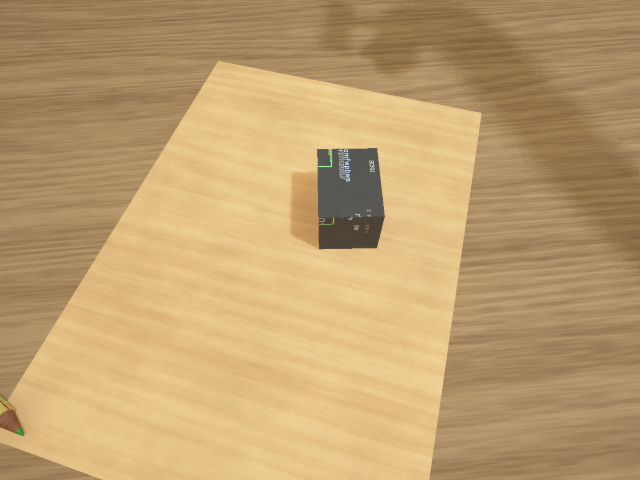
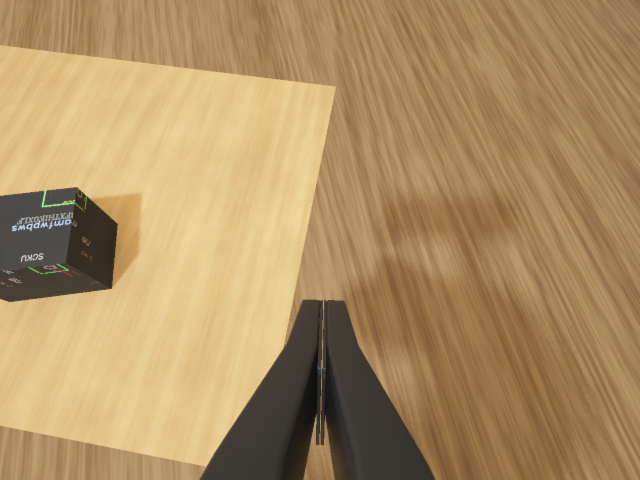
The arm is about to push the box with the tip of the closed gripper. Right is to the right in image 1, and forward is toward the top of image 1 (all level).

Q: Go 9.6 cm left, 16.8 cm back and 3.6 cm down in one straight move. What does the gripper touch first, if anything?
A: Nothing
